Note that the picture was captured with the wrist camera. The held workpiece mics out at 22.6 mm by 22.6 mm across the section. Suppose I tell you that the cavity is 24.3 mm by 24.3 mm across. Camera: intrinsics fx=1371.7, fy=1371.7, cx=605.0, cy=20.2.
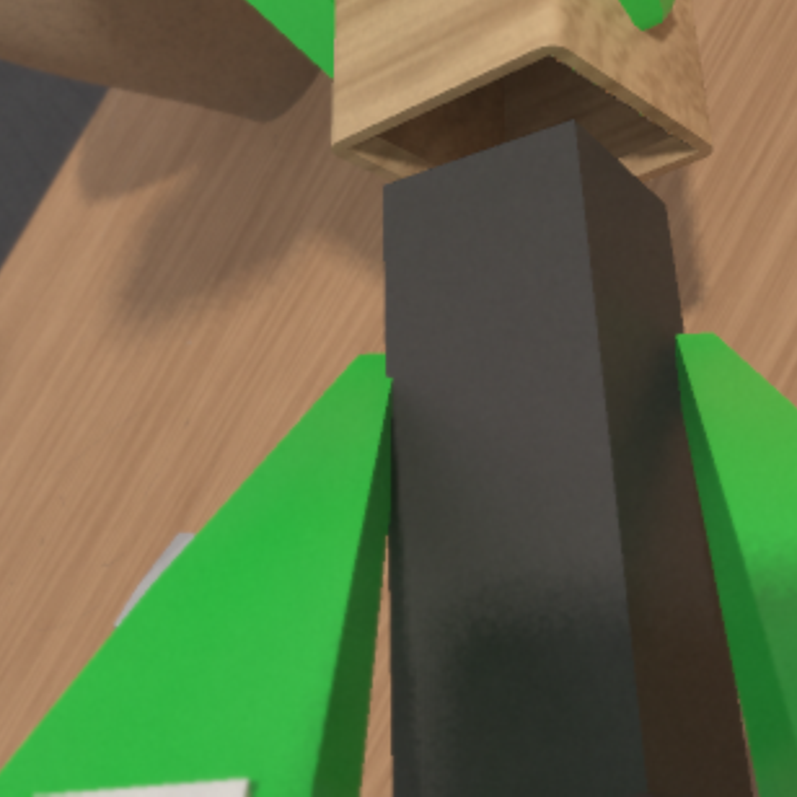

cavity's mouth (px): (526, 150)
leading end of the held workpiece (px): (529, 193)
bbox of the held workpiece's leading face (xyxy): [382, 117, 665, 258]
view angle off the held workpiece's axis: 62°
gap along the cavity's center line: 0.66 cm
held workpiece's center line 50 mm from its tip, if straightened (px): (559, 702)
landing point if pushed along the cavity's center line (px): (525, 140)

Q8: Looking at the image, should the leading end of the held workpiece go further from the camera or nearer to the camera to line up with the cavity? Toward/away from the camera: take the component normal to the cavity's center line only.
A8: further

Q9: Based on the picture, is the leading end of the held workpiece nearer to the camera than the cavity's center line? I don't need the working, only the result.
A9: yes

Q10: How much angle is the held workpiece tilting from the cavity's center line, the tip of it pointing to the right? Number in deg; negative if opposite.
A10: -1

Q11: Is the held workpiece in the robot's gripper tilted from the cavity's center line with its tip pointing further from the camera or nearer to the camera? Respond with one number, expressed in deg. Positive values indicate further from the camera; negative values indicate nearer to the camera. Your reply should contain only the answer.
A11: 1

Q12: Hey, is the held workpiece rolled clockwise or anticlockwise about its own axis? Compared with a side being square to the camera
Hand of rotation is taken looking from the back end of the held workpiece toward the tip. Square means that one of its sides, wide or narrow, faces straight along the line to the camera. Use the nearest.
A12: anticlockwise

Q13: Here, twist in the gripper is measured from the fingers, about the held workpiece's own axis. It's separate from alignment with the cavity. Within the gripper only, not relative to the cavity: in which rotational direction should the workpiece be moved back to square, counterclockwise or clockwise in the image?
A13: Clockwise

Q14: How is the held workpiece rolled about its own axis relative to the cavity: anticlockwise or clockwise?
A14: clockwise

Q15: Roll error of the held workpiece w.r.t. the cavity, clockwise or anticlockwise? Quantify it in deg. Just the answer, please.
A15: clockwise, 9°
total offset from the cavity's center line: 0.23 cm
